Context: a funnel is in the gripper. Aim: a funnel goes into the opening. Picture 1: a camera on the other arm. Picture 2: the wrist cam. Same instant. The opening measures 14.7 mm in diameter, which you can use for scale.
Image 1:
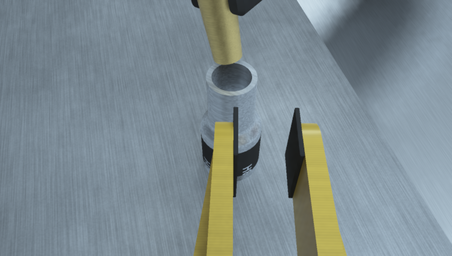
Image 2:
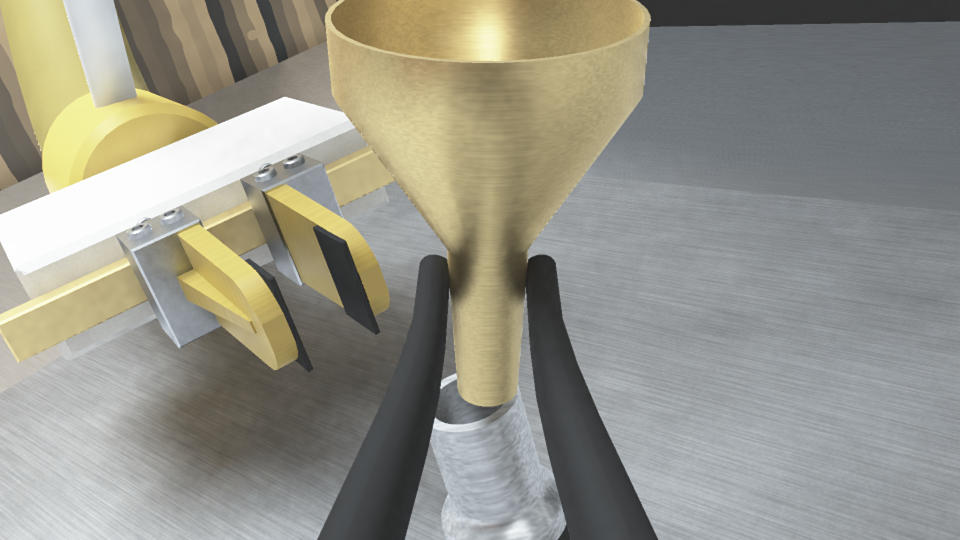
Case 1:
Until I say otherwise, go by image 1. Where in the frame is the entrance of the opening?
[231, 76]

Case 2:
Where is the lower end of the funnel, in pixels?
[227, 56]

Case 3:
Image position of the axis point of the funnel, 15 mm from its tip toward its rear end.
[220, 18]

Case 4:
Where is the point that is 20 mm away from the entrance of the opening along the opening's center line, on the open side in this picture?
[232, 32]

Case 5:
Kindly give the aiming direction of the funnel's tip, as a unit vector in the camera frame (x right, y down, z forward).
[0.17, 0.74, 0.65]

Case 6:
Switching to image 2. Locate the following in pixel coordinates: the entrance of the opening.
[469, 398]

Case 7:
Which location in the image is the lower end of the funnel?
[487, 387]

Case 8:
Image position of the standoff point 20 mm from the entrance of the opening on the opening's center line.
[441, 307]

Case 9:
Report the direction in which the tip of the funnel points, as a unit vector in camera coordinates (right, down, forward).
[0.00, 0.85, 0.52]

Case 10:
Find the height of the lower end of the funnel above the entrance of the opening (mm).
4 mm

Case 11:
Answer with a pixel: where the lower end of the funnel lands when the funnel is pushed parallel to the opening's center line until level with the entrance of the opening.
[493, 407]

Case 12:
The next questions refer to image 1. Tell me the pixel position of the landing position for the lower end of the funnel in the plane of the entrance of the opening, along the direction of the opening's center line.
[227, 65]

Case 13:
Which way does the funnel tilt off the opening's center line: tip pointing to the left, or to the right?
right

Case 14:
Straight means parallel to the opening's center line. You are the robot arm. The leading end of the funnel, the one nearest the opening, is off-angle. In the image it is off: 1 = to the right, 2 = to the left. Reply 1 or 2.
1

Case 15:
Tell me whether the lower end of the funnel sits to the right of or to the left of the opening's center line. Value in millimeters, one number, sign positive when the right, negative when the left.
-1

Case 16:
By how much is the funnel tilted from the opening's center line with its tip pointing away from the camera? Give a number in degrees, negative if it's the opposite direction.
-10

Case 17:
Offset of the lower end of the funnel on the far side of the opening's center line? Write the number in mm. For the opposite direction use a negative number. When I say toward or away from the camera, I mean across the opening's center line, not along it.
6

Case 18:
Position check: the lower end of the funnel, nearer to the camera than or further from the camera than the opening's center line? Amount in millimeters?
further, 6 mm

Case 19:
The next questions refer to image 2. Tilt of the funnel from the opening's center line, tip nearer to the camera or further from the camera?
further

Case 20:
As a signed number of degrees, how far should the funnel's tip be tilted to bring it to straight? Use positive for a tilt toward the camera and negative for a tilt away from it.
+5°
